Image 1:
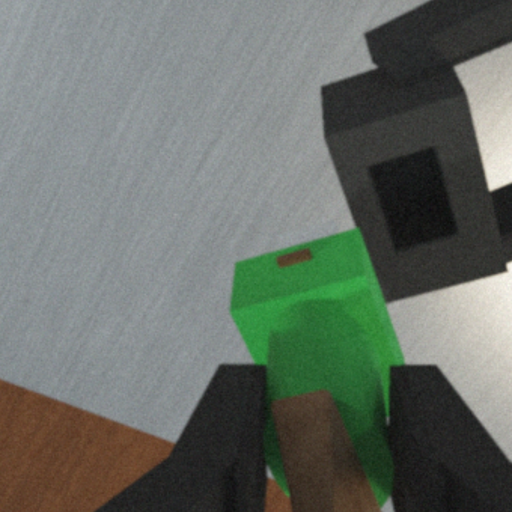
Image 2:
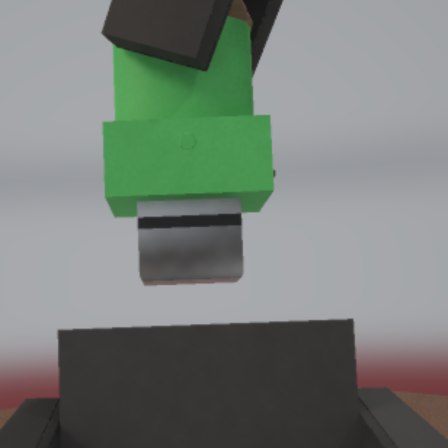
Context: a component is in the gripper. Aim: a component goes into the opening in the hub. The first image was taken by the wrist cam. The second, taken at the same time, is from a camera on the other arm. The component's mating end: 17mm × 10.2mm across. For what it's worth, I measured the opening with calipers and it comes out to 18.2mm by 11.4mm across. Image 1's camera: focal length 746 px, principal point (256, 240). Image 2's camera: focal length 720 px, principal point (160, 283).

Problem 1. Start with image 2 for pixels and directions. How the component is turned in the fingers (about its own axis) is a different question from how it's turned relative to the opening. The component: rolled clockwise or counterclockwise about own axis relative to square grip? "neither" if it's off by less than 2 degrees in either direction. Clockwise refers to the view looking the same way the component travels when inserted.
Counterclockwise
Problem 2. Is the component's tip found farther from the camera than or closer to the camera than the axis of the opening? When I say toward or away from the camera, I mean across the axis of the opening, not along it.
Farther
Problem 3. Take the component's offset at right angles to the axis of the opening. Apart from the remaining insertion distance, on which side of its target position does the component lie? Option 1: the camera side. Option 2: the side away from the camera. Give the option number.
2
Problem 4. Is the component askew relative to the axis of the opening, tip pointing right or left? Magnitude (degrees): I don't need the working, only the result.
0 degrees
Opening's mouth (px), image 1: (414, 202)
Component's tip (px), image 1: (320, 264)
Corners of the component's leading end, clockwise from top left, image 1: (279, 234), (333, 219), (360, 292), (308, 306)
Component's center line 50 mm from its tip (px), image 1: (331, 505)
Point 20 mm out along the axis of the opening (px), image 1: (430, 267)
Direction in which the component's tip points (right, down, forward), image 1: [0.05, -0.54, 0.84]
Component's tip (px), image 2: (191, 282)
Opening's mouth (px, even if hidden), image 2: (212, 325)
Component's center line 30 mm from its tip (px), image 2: (184, 109)
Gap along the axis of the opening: 8 mm
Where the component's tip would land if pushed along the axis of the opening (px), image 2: (192, 328)
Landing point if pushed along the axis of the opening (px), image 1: (319, 239)
